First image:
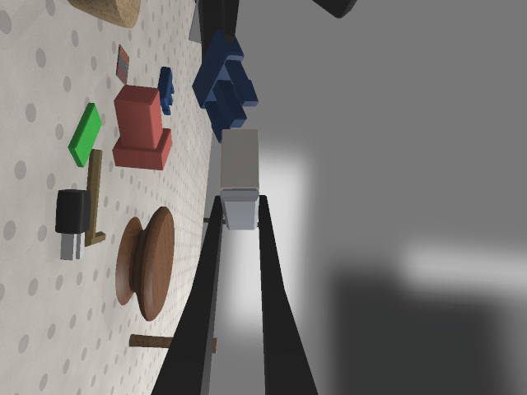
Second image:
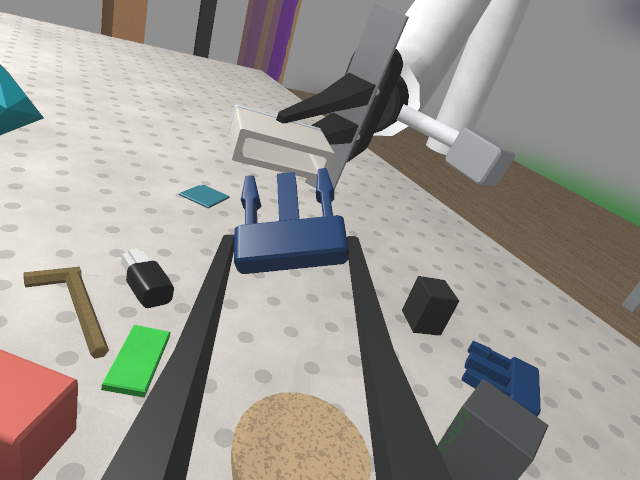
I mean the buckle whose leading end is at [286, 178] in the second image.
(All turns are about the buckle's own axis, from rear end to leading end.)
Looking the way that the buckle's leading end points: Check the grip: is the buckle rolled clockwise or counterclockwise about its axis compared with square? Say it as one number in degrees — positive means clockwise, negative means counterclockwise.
-5

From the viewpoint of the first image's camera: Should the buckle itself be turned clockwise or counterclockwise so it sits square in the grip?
counterclockwise
